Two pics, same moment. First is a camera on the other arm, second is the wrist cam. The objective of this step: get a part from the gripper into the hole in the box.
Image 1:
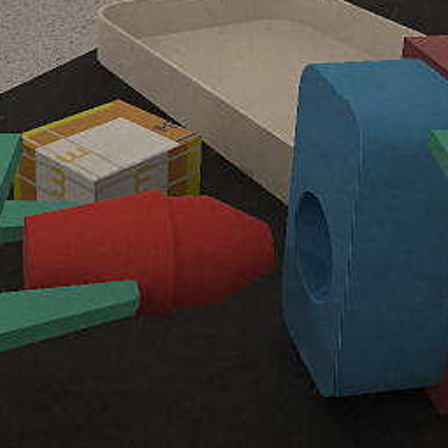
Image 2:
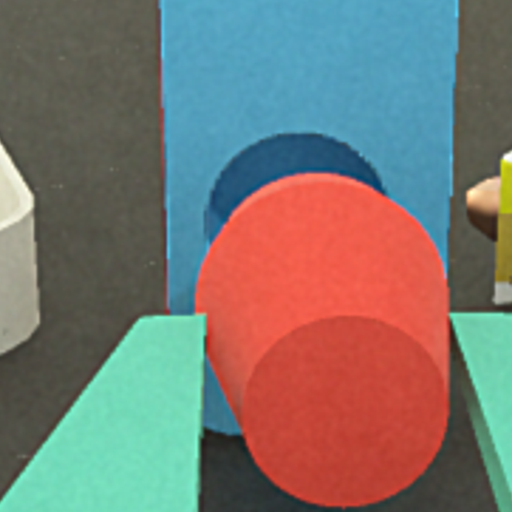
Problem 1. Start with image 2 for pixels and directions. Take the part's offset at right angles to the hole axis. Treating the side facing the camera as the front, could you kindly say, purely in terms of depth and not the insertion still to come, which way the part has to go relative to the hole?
Toward the back
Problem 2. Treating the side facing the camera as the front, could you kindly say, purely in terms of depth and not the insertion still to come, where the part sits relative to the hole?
In front of it
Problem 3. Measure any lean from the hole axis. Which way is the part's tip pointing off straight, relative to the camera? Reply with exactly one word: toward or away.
away
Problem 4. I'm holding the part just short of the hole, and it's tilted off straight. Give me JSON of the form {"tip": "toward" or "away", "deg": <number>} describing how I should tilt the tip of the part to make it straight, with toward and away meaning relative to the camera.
{"tip": "toward", "deg": 2}
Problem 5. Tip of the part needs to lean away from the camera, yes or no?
No
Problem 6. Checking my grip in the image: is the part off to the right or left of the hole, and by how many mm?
Right, 1.1 mm
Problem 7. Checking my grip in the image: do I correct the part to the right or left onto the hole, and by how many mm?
Left, 1.1 mm
